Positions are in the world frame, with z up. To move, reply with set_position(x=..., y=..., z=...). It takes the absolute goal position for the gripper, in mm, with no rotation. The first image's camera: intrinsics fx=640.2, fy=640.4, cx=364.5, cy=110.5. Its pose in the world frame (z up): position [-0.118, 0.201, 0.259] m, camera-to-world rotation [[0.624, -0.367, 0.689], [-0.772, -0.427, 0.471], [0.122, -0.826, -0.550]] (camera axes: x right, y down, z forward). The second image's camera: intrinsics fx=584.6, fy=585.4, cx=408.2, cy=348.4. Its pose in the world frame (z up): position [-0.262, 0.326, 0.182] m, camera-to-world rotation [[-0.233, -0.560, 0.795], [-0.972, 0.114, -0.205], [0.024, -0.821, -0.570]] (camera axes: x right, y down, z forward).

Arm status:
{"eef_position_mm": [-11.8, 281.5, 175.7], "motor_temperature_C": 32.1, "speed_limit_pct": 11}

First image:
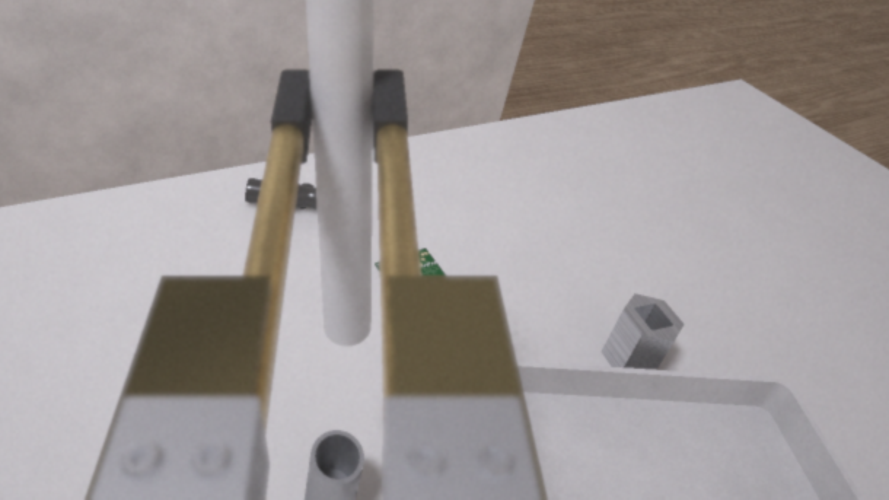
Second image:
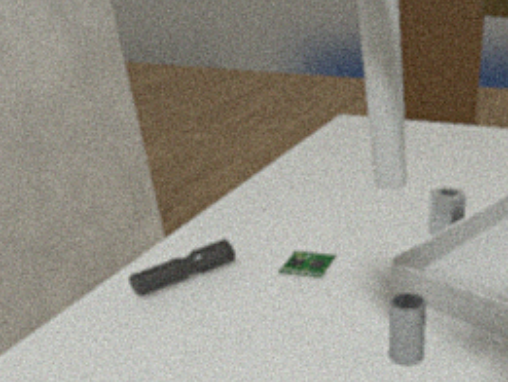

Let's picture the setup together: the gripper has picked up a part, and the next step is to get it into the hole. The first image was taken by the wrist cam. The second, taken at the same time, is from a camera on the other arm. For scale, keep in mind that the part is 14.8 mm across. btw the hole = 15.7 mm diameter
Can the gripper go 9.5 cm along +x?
set_position(x=83.2, y=281.5, z=175.7)
